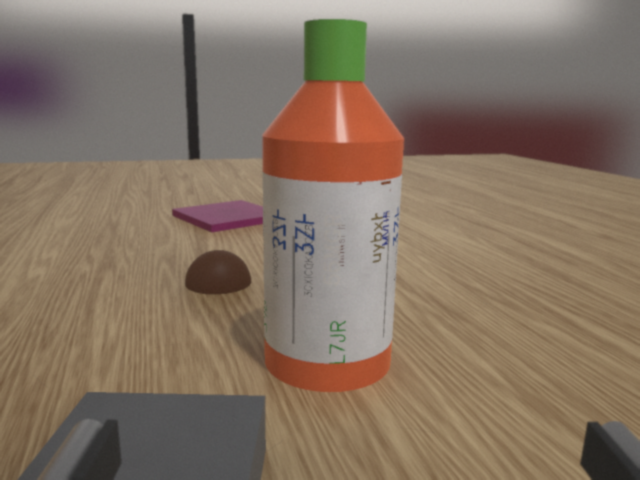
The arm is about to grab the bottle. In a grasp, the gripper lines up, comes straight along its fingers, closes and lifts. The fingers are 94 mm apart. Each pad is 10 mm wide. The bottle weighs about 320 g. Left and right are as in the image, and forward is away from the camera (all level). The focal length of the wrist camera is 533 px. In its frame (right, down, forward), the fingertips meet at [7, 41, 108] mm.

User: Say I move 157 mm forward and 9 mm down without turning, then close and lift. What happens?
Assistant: It's held firmly, and lifts cleanly.
